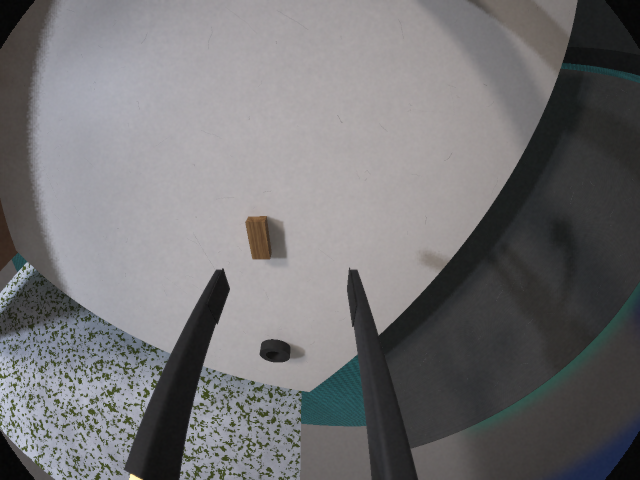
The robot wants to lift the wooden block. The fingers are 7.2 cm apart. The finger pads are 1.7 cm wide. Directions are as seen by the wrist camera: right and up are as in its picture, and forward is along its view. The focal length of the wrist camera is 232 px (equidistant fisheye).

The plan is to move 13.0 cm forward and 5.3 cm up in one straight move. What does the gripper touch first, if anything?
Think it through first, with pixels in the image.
Path of the gripper's tip: [285, 279] to [302, 213]
Height above the table: 12.1 cm to -1.7 cm
After 11.0 cm, a finger hits the wooden block at [264, 221].
Answer: The wooden block
